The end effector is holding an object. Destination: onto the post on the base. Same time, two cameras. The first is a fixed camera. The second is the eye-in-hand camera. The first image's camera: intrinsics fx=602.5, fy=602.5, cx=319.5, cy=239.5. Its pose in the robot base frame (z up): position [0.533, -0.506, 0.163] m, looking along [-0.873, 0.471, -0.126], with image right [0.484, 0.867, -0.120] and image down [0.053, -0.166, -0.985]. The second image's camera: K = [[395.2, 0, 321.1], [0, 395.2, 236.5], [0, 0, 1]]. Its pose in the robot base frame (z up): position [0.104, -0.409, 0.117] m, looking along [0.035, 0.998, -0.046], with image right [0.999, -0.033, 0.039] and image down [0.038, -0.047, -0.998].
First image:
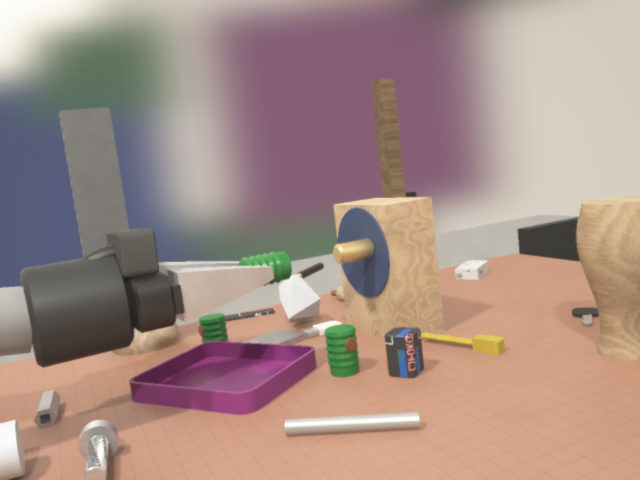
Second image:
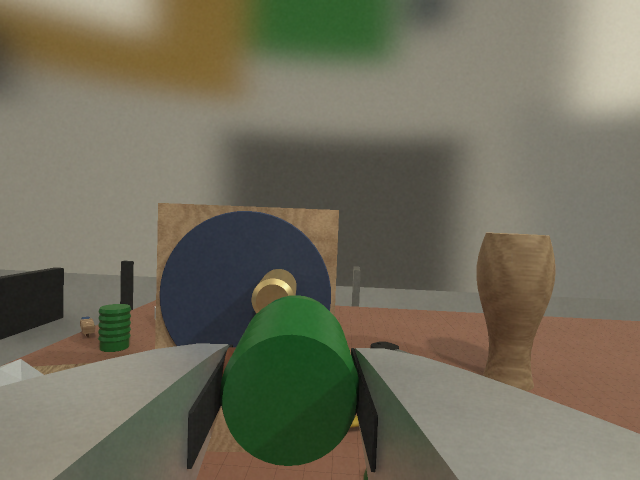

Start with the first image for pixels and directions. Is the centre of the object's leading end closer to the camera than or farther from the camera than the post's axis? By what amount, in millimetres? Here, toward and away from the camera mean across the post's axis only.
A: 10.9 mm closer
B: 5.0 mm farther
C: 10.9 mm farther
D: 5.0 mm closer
A

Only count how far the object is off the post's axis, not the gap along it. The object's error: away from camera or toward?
Toward the camera.

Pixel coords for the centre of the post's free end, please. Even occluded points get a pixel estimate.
[337, 254]

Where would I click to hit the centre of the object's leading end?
[285, 265]

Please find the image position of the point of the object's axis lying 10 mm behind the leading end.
[274, 267]

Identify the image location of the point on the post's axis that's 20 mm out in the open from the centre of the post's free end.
[316, 258]

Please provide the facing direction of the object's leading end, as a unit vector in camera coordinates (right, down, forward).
[0.86, -0.17, 0.48]

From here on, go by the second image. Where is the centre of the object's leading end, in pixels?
[295, 338]

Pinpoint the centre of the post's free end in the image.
[272, 300]

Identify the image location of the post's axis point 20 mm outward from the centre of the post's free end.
[267, 312]

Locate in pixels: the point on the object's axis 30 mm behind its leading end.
[291, 387]

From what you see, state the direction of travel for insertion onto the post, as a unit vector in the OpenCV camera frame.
[-0.03, -0.05, 1.00]

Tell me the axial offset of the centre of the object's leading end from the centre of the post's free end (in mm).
54.3 mm

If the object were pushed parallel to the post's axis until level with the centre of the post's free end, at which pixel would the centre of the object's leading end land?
[299, 296]

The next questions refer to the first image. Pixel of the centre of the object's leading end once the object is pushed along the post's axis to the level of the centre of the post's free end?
[343, 253]
